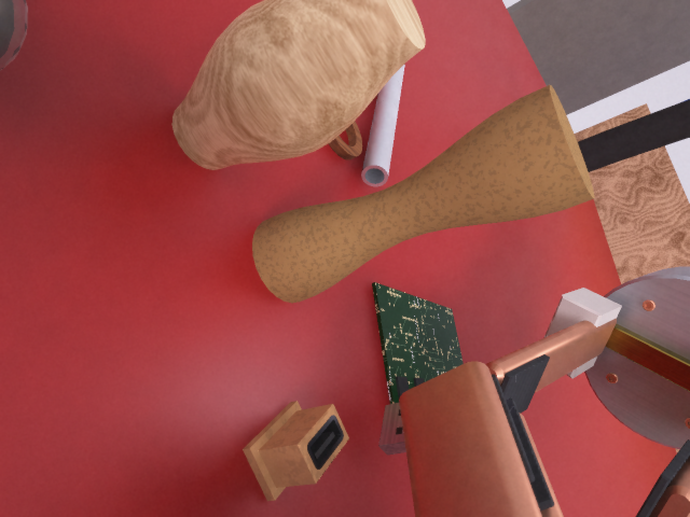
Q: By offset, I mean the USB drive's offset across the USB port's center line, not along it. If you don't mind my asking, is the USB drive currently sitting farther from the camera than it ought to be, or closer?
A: farther
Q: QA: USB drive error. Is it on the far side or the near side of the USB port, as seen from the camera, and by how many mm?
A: Far side, 13.6 mm
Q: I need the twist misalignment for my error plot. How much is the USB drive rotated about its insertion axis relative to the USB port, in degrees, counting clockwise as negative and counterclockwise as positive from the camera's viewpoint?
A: 26°
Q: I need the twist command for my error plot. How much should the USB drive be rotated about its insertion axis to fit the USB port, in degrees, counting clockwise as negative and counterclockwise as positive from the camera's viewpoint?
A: -26°
